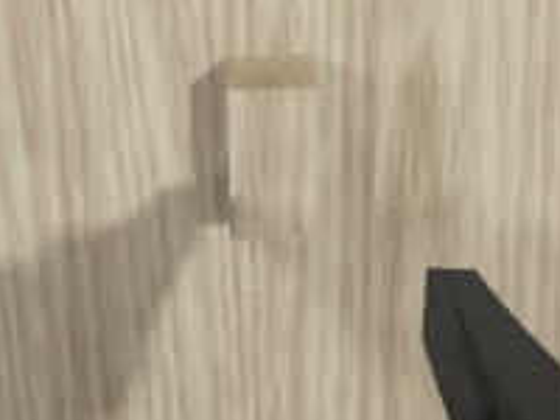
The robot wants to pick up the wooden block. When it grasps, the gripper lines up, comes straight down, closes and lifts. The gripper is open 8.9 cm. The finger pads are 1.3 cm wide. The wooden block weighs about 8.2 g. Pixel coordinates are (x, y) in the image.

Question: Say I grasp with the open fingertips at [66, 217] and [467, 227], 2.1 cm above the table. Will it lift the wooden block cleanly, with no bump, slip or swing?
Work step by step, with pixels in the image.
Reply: Way in: clear.
Between the pads: nothing. They close 0.3 cm short of it.
Answer: No.
